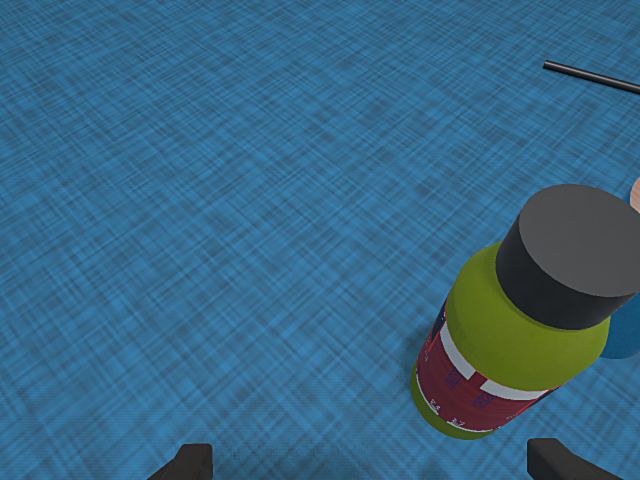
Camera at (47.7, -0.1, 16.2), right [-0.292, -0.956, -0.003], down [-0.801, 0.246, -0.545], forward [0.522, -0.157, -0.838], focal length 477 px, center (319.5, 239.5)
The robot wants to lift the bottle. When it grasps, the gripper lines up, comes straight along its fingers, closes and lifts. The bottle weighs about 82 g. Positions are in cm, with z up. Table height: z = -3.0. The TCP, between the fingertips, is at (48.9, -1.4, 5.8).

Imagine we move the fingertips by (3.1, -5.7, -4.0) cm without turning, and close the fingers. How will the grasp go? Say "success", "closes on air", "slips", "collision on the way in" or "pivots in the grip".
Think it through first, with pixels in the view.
Open fingertips: (395, 325) and (589, 322)
Their height above the table: 4.8 cm
Way in: clear.
The fingers overlap it by 4.4 cm from their tips.
Width at the pads: 3.9 cm
Once gripped, the pads press on it head-on.
Weight: about 82 g
Center of mass: (497, 342)
The pads can hold that.
Answer: success
